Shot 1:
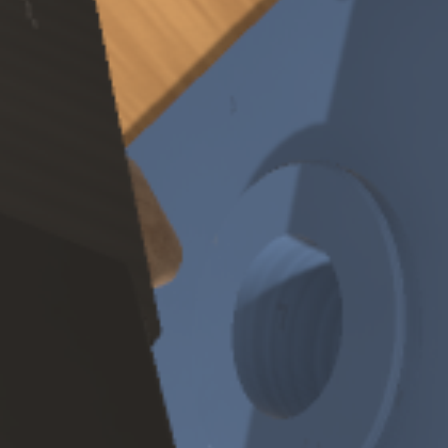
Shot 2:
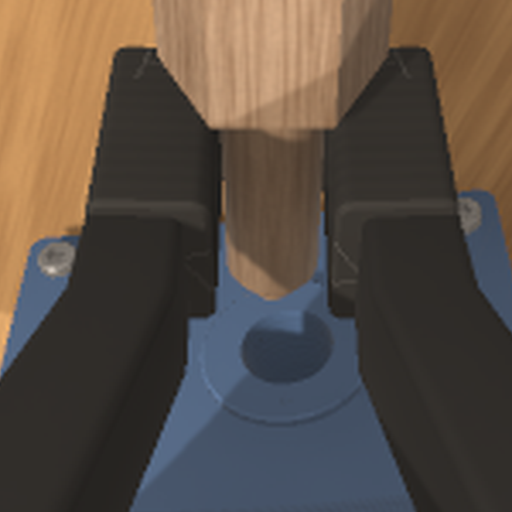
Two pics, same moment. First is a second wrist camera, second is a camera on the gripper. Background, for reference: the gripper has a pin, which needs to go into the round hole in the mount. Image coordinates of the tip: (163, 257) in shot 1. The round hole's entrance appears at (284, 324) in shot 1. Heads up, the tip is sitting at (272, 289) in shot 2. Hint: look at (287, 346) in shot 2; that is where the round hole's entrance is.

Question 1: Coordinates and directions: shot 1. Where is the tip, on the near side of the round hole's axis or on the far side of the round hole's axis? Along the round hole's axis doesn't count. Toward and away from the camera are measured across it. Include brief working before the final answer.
Shot 1: tip at (163, 257), round hole at (284, 324)
Shot 2: tip at (272, 289), round hole at (287, 346)
Let g be the gap along the axis, d the offset away from shot 1's camera, and s the offset downward in shot 1
s ≈ -1.7 mm
In shot 1 it looks 8.6 mm out along the axis: 0.8 g + 0.59 d + 0.01 s = 8.6
In shot 2 it looks 0.3 mm across the axis (right is positive): -0.65 d - 0.76 s = 0.3
Solving: g = 9.6 mm, d = 1.5 mm
Answer: far side
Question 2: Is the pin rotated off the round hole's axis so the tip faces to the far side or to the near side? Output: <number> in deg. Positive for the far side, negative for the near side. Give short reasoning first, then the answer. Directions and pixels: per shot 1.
If it were straight, the pin would be seen about 58° from end-on
It's seen about 48° from end-on
Its tail end leans 58 - 48 = 10° to the near side, so its tip points to the far side
Answer: 10
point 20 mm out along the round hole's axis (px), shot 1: (38, 243)
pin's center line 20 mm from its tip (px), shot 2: (272, 185)
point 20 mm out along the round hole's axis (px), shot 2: (258, 249)
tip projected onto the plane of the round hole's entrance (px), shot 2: (285, 332)
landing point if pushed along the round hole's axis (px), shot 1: (276, 294)
